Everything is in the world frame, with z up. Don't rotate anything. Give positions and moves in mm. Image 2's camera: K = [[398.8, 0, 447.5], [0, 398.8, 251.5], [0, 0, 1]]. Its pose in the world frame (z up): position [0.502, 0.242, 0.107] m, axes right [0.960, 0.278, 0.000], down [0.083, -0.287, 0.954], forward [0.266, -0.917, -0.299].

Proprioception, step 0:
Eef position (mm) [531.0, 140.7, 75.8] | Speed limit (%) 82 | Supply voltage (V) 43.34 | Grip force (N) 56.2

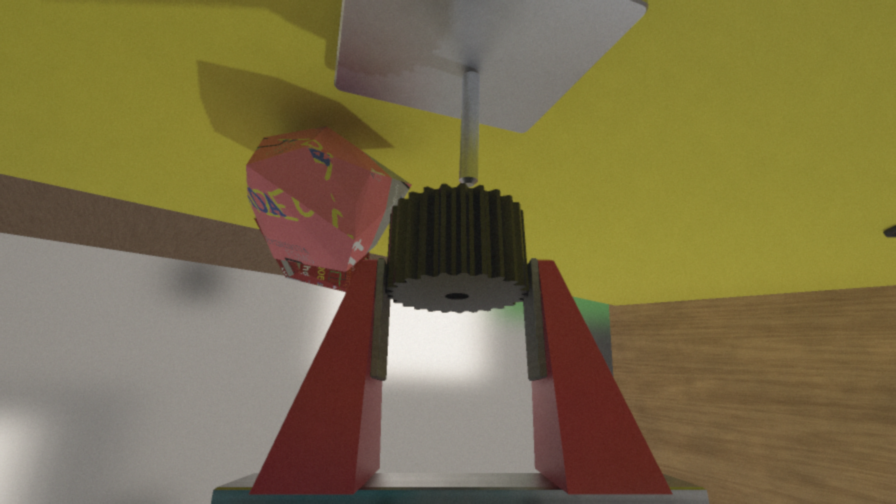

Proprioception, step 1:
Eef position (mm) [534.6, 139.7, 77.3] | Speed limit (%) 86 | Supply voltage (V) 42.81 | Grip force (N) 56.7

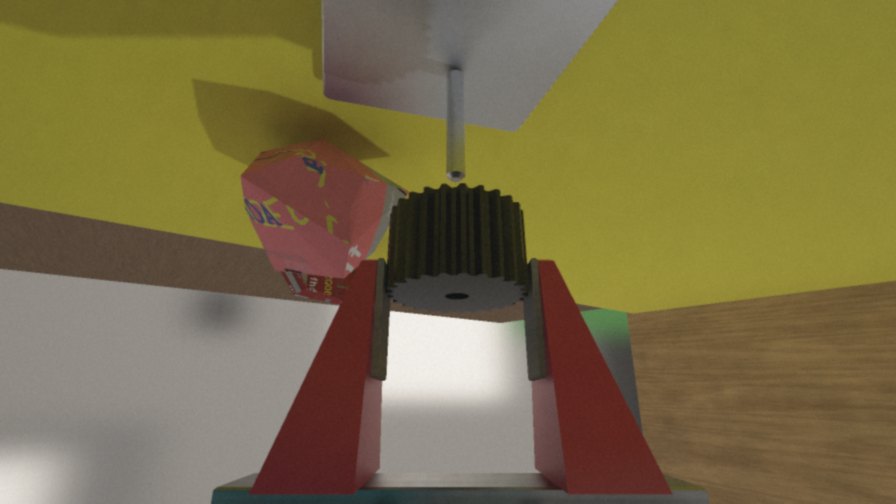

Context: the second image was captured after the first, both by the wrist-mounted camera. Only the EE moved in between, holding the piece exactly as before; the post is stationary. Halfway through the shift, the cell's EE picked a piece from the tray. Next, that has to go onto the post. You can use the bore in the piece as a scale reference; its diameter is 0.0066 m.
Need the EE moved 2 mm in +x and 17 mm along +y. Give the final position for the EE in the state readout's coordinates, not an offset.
[536.6, 156.7, 77.3]

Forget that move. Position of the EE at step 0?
[531.0, 140.7, 75.8]

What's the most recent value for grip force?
56.7 N

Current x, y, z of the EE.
[534.6, 139.7, 77.3]
